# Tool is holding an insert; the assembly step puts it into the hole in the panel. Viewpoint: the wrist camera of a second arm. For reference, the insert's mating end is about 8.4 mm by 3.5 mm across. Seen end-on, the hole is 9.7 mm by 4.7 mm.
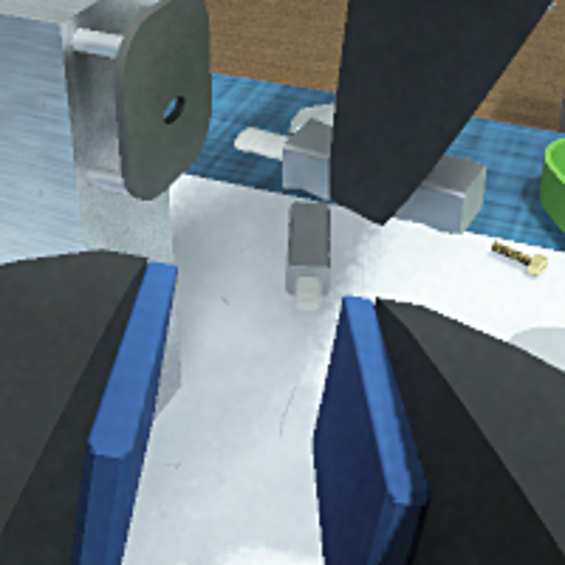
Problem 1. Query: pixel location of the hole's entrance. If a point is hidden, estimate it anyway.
(175, 109)
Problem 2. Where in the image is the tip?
(243, 137)
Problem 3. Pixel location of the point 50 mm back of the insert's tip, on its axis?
(446, 192)
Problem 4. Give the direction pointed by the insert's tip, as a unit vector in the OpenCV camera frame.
[-0.86, -0.27, 0.43]
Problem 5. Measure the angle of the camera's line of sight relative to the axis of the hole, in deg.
63°
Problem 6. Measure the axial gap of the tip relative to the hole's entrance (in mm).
17 mm
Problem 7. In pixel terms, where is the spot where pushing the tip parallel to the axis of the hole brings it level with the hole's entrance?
(176, 123)
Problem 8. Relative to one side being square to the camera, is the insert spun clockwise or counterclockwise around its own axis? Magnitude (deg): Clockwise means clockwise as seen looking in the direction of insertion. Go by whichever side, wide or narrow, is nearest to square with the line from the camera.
Unclear from this view: somewhere between 28° counterclockwise and 64° counterclockwise. I'd look again from closer, or from another side.
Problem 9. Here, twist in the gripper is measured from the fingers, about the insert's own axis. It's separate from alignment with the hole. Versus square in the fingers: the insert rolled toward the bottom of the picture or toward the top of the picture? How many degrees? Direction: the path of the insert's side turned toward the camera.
Hard to tell from this view: somewhere between 18° up and 18° down. A closer look or another angle would help.
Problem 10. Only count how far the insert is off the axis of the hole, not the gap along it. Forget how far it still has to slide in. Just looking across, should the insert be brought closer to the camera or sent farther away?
closer
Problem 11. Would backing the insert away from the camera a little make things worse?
Yes
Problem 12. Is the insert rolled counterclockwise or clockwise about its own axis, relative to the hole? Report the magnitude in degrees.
Can't tell exactly from this view: somewhere between 16° clockwise and 20° counterclockwise. I'd look again from closer, or from another side.
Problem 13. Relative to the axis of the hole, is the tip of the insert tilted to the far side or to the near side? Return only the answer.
far side
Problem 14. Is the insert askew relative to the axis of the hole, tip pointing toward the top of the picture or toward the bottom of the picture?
up
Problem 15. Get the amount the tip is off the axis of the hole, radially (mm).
4 mm
